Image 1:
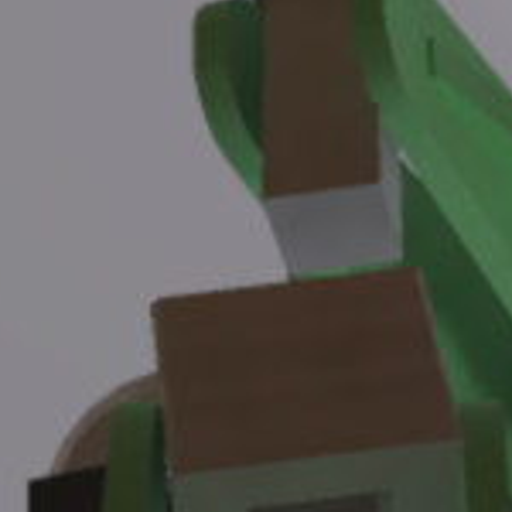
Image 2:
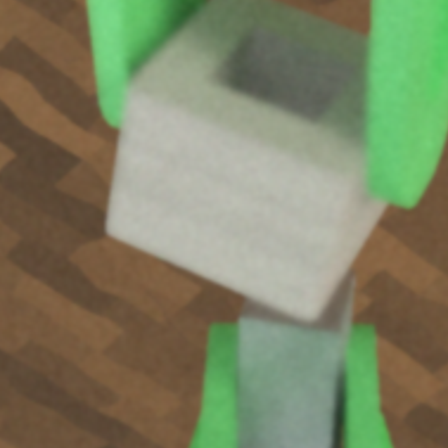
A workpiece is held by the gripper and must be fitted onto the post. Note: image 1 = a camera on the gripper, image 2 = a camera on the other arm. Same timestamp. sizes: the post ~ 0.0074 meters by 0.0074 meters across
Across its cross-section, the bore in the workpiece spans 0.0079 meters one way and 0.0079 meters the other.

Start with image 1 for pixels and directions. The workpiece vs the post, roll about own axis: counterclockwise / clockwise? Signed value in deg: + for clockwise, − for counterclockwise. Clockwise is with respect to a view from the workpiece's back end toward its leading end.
+11.7
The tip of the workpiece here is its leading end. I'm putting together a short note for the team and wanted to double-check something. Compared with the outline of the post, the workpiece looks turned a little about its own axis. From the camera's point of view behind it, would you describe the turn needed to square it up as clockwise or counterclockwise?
Counterclockwise
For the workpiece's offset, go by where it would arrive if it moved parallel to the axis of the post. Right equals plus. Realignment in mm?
3 mm
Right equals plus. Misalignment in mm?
-3 mm
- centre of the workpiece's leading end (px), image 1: x=288, y=363
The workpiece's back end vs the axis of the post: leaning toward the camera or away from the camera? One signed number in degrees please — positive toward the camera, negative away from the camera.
+1.1
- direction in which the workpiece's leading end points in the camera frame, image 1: [-0.13, -0.69, 0.71]
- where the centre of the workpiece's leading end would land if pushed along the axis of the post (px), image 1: x=288, y=257
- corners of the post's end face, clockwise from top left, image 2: x=260, y=254, x=355, y=269, x=339, y=333, x=239, y=317
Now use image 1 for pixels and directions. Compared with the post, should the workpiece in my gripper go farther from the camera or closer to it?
It should go closer to the camera.
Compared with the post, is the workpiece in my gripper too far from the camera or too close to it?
It's too far from the camera.
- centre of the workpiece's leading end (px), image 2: x=252, y=215
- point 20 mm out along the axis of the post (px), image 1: x=336, y=507
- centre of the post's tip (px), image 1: x=333, y=230
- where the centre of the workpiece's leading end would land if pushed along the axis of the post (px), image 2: x=250, y=303
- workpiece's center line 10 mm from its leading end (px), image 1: x=313, y=502
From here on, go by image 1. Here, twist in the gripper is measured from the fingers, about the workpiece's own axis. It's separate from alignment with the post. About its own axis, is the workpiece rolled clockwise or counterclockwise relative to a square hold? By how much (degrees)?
0.1° counterclockwise
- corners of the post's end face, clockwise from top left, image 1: x=261, y=199, x=380, y=182, x=403, y=259, x=288, y=275
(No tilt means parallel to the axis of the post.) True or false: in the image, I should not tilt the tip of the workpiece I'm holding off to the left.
True
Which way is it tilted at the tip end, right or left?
left
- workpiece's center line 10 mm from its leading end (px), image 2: x=277, y=103
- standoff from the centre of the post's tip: 8 mm
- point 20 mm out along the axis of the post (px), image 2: x=310, y=65
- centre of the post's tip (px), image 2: x=298, y=293
